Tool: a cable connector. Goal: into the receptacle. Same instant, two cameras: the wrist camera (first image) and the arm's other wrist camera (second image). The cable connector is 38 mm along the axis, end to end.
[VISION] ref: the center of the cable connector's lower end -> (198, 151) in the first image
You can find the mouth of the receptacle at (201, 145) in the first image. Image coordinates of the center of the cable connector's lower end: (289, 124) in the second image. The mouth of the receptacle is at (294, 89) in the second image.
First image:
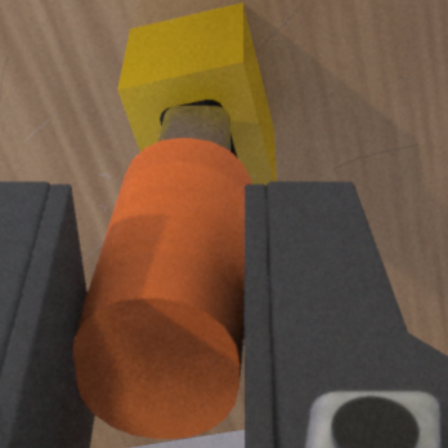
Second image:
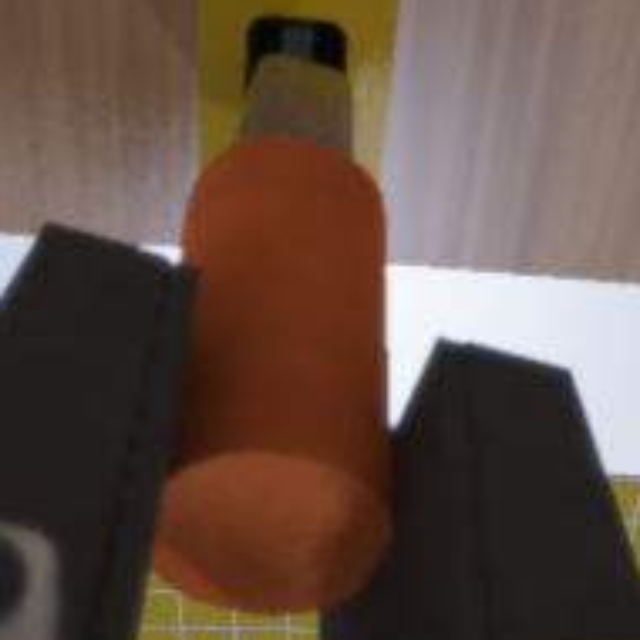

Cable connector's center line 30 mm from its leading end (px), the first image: (168, 311)
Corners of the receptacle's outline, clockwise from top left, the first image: (155, 110), (220, 96), (243, 178), (183, 190)
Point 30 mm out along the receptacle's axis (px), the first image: (189, 327)
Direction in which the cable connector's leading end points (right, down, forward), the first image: [0.05, -0.59, 0.81]
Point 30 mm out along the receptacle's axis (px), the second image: (270, 336)
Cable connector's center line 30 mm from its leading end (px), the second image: (272, 431)
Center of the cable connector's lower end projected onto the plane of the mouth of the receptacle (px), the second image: (291, 104)
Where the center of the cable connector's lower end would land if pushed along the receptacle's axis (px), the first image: (199, 136)
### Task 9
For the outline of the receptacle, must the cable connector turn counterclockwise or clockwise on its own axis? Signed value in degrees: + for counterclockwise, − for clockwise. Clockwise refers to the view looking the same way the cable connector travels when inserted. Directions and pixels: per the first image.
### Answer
13
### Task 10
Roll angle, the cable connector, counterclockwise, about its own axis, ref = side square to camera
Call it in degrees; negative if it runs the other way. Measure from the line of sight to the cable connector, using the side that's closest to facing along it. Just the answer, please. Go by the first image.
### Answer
11
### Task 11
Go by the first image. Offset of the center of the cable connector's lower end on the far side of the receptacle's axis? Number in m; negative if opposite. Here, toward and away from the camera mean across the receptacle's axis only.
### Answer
-0.0012
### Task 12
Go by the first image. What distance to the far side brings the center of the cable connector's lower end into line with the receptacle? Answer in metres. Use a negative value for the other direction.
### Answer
0.0012
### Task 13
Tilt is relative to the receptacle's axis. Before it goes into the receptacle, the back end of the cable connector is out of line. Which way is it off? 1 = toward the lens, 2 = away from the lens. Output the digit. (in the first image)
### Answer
1
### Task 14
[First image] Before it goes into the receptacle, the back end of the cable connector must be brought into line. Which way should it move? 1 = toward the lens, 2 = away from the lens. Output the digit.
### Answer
2
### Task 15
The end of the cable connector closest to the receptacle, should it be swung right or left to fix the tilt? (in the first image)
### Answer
It should be swung left.
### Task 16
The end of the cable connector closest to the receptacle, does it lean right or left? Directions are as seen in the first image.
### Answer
It leans right.
